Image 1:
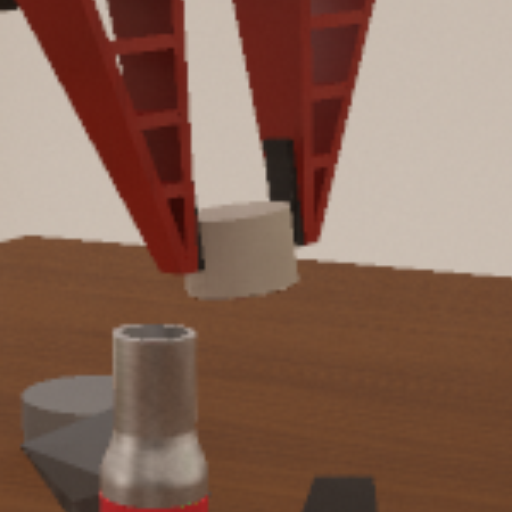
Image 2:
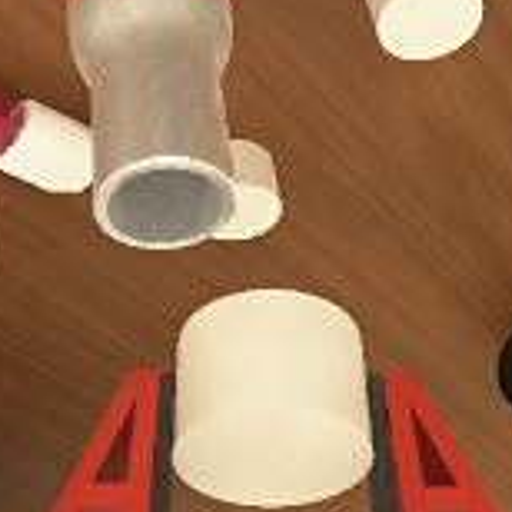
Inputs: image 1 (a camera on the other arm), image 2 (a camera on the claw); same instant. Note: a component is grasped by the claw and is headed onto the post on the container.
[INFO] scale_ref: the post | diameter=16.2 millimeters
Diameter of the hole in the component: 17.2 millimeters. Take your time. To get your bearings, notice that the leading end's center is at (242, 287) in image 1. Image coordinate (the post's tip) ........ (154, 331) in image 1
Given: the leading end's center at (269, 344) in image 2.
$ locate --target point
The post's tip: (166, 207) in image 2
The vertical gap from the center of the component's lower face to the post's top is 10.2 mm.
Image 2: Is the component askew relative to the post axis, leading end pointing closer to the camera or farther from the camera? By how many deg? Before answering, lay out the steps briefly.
If it were straight, the component would be seen about 60° from end-on
It's seen about 55° from end-on
Its back end leans 60 - 55 = 5° closer to the camera, so its leading end points farther from the camera
=> 5 degrees farther

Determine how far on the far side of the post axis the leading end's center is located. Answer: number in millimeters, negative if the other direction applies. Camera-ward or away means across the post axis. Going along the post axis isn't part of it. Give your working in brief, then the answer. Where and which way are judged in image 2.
Image 2: leading end at (269, 344), post at (166, 207)
Image 1: leading end at (242, 287), post at (154, 331)
Let g be the gap along the axis, d the offset away from image 2's camera, and s the offset to the right in image 2
s ≈ 9.8 mm
In image 2 it looks 16.8 mm out along the axis: 0.78 g + 0.62 d - 0.04 s = 16.8
In image 1 it looks 8.6 mm out along the axis: 0.98 g - 0.18 d + 0.13 s = 8.6
Solving: g = 10.2 mm, d = 14.9 mm
=> 14.9

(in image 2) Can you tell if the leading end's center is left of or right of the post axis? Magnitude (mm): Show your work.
Leading end at (269, 344), post at (166, 207)
Gap along the axis ≈ 10.2 mm
Pushed straight on, it lands at (258, 271)
Its miss has a component of 83.2 px right
Scale that way ≈ 8.5 px/mm
Offset = 83.2 / 8.5 = 9.8 mm
=> 9.8 mm right

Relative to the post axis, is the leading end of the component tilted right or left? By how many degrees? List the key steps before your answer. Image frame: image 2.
Leading end at (269, 344)
10 mm back along its center line: (271, 422)
If it were straight, that would be at (282, 425)
The difference has a component of 10.9 px left
At about 9.2 px/mm, that's 10.9 / 9.2 = 1.2 mm
Its back end leans asin(1.2 / 10) = 7° that way, so its leading end points right
=> 7 degrees right
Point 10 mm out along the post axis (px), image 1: (154, 280)
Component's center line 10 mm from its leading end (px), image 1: (236, 234)
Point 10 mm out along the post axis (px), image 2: (172, 282)
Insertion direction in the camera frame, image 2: [-0.12, -0.72, 0.69]
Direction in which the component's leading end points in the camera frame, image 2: [0.00, -0.67, 0.75]
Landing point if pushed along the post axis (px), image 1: (241, 340)

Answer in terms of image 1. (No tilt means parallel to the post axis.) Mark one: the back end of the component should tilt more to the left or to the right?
right
